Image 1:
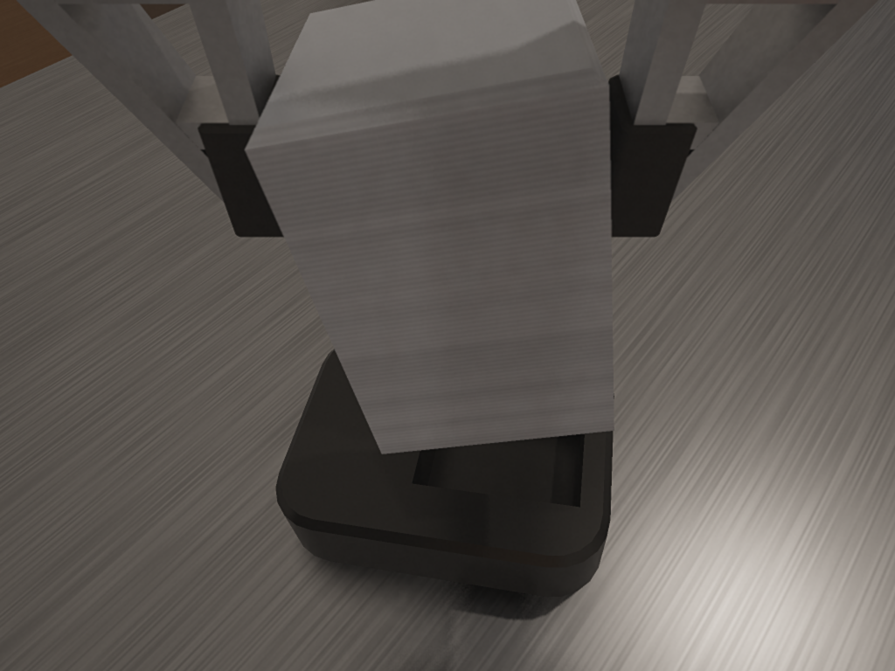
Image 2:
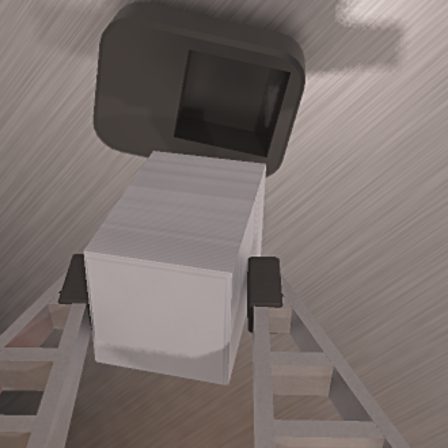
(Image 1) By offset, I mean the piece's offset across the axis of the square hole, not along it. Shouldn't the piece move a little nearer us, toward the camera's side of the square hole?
No
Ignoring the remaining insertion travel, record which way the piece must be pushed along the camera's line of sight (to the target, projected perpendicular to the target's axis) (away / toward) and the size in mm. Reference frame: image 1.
Away, 12 mm
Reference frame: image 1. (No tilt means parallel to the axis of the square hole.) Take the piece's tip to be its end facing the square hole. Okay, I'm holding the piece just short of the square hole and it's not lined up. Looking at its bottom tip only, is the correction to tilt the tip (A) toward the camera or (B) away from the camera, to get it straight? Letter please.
B
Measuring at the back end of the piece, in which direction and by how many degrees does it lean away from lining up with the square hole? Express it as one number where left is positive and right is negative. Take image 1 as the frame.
+7°
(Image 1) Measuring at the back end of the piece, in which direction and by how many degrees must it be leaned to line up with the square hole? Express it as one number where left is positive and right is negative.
-7°
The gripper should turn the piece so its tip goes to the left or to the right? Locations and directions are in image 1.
So the tip goes to the left.
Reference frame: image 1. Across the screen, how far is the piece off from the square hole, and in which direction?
2 mm to the left
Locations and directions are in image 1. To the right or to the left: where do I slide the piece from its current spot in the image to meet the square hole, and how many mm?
To the right, 2 mm
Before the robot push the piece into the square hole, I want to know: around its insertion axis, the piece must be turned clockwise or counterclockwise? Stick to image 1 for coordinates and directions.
Clockwise
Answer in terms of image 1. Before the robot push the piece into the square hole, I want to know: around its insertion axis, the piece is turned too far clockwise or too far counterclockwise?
Too far counterclockwise
